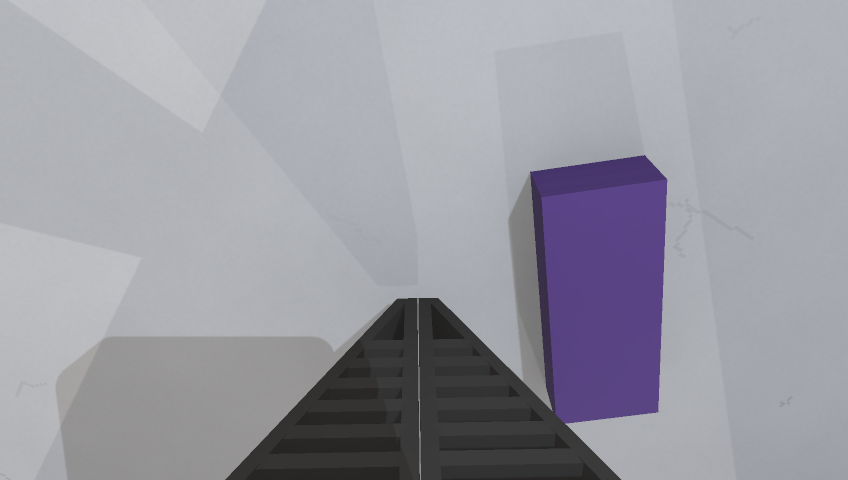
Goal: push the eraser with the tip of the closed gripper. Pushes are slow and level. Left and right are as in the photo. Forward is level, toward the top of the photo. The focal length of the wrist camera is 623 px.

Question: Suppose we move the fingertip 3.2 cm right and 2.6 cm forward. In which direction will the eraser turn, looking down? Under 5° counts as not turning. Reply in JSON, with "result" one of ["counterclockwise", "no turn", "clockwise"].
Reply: {"result": "clockwise"}

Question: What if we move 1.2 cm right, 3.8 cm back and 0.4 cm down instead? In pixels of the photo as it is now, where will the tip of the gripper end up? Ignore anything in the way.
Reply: (466, 437)

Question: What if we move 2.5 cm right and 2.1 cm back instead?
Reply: (529, 398)

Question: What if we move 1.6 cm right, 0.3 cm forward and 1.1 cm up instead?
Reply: (499, 338)
